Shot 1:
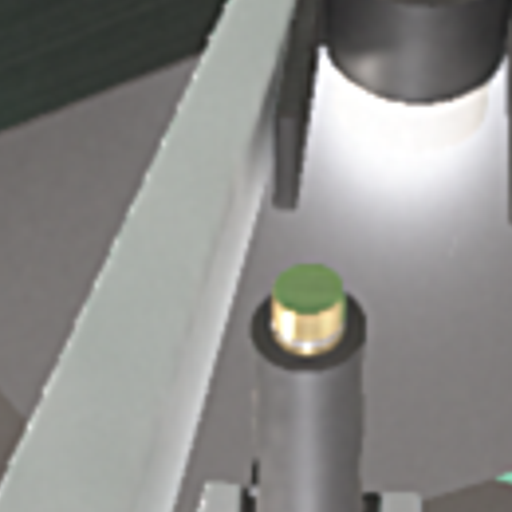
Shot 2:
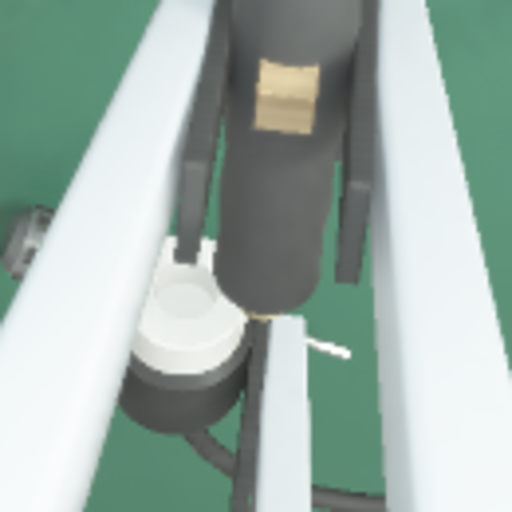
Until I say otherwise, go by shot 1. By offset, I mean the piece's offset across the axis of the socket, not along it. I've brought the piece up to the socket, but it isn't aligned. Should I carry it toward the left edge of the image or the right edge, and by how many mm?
The right edge, 11 mm

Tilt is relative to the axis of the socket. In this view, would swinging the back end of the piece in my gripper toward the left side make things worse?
No

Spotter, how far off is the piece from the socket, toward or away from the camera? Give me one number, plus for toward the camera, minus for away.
+10 mm
